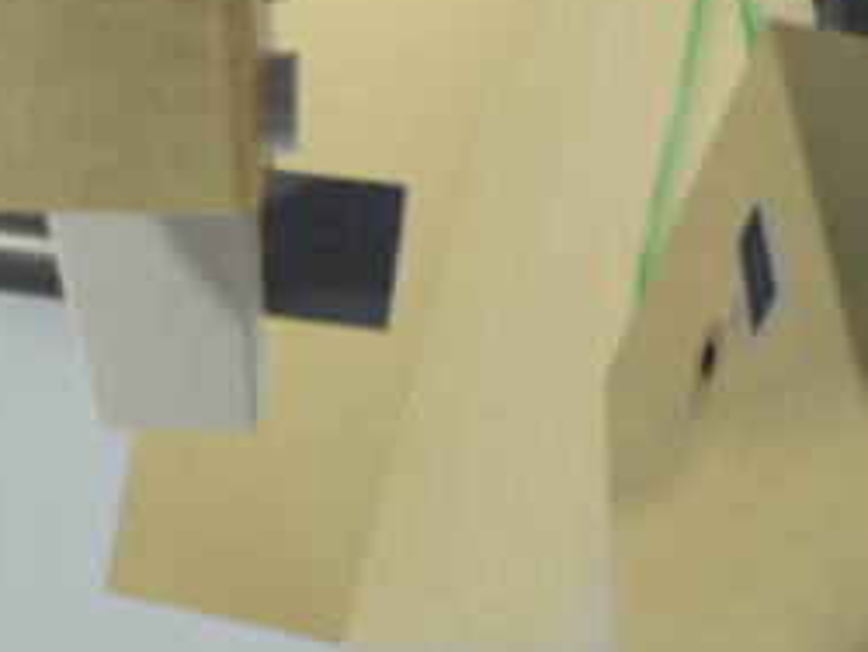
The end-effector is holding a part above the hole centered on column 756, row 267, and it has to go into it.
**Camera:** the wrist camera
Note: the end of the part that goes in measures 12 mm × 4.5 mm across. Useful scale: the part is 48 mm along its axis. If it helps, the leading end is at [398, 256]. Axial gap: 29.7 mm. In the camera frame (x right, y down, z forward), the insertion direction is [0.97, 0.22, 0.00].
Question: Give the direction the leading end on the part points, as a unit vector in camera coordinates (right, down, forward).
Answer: [0.99, 0.12, -0.09]
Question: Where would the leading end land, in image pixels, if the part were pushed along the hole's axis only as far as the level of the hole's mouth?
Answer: [774, 342]
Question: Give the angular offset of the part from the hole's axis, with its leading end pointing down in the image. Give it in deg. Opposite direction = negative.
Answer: -6
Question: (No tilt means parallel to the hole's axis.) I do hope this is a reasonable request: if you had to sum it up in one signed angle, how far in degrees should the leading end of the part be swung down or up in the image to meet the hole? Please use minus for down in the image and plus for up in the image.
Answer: -6°
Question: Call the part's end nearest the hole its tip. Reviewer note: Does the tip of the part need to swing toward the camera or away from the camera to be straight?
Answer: The tip needs to swing 5° away from the camera.
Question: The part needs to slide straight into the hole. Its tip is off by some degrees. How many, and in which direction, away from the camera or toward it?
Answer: 5 degrees, toward the camera.
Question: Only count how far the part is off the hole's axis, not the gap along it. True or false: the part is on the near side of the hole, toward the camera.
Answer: True
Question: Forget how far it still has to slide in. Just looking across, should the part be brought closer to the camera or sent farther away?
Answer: farther away
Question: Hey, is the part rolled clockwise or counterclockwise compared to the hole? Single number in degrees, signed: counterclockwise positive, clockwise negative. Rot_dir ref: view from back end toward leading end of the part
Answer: -8
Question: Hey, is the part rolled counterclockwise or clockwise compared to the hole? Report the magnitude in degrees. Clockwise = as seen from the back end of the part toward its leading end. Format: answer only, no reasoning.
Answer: 8° clockwise
